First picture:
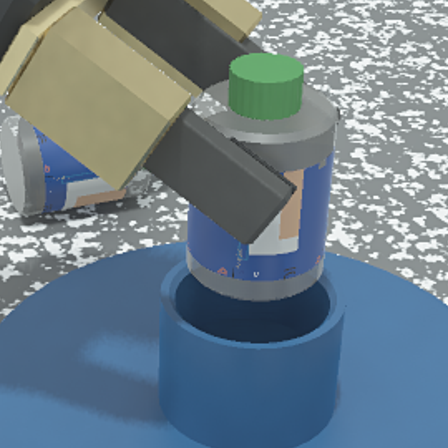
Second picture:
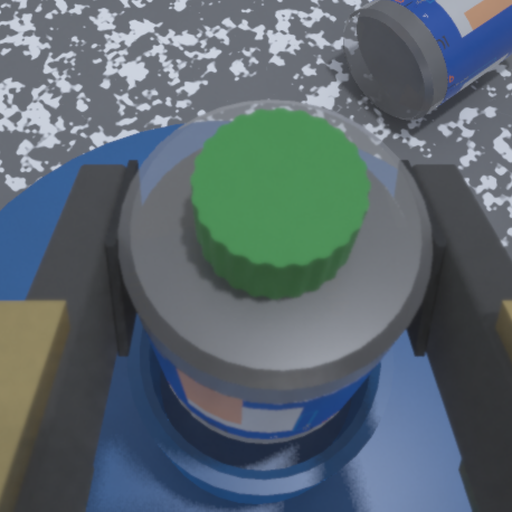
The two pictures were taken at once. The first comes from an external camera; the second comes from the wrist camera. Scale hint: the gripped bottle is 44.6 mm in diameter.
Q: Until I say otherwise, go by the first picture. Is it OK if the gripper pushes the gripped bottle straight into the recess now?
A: Yes. It's lined up and straight, so guide it straight in.
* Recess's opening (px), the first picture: [252, 294]
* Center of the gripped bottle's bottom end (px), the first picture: [254, 266]
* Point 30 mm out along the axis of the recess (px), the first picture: [257, 216]
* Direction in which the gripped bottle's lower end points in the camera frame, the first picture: [0.00, 0.84, 0.55]
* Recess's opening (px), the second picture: [260, 347]
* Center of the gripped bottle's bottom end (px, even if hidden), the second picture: [261, 334]
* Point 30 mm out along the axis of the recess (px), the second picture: [265, 308]
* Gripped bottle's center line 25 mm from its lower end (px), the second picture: [266, 298]
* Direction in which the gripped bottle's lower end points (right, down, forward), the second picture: [0.00, 0.48, 0.88]
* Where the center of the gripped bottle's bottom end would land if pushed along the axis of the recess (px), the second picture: [260, 347]
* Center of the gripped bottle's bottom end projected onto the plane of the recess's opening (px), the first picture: [252, 294]
